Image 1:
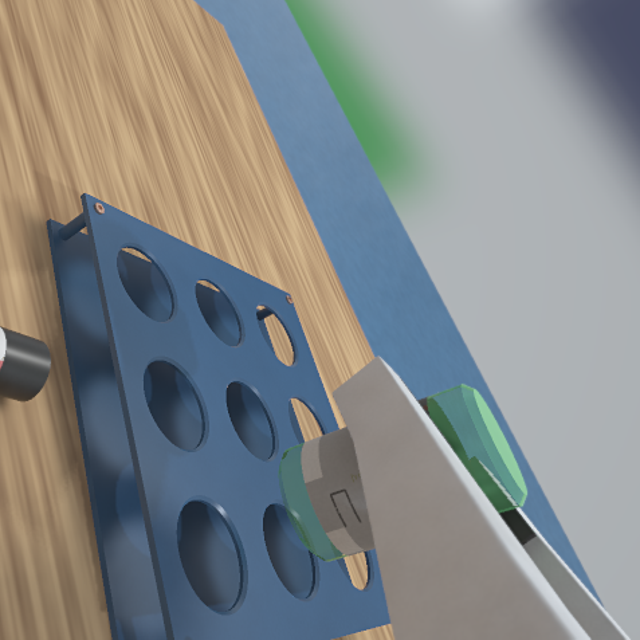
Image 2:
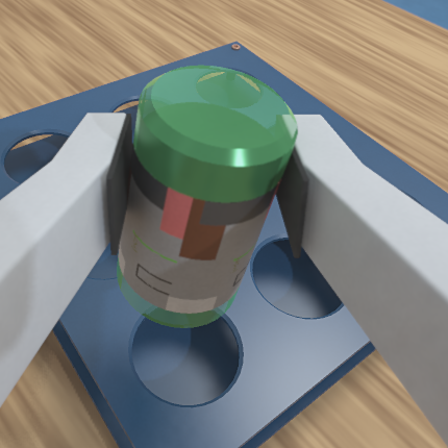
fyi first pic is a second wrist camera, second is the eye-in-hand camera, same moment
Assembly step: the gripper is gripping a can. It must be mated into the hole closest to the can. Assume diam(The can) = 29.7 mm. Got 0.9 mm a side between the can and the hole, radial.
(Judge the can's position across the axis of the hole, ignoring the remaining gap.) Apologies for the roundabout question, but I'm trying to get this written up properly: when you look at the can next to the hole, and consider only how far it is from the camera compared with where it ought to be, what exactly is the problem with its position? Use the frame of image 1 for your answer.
It's too close to the camera
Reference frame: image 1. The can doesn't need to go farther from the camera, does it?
Yes, it does.
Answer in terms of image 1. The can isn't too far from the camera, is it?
No, it isn't.
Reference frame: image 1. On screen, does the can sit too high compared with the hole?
Yes
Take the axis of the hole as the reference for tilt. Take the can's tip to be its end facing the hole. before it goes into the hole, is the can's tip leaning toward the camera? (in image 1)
yes
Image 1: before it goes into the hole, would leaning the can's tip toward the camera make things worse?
yes
